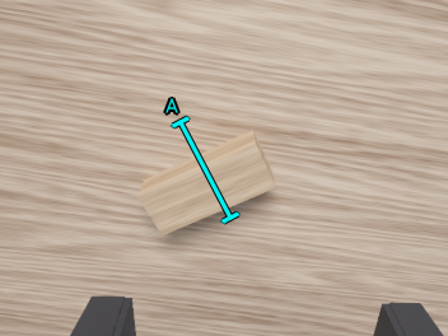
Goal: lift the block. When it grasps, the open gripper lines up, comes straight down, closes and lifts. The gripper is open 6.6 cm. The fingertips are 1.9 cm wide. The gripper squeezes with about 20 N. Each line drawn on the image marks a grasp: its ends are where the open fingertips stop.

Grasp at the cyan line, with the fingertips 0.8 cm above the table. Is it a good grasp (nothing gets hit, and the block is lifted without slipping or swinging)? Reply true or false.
true
